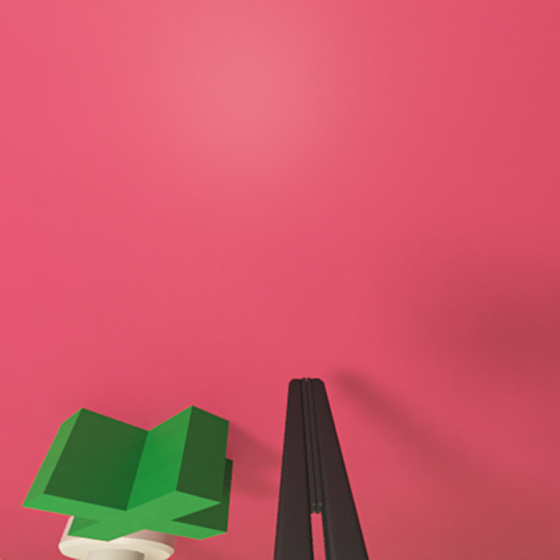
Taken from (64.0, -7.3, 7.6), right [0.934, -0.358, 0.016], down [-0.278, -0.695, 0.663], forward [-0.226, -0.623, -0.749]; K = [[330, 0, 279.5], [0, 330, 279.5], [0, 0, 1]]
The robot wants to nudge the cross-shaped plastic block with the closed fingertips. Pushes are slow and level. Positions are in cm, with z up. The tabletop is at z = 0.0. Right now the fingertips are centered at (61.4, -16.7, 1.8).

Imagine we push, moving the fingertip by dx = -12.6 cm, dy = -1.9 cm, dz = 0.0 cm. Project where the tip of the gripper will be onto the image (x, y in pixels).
(52, 462)

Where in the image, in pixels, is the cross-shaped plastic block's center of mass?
(146, 479)

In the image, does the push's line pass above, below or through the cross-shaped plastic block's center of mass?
Above it

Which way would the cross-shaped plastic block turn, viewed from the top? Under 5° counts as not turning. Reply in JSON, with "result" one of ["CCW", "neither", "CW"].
{"result": "CCW"}
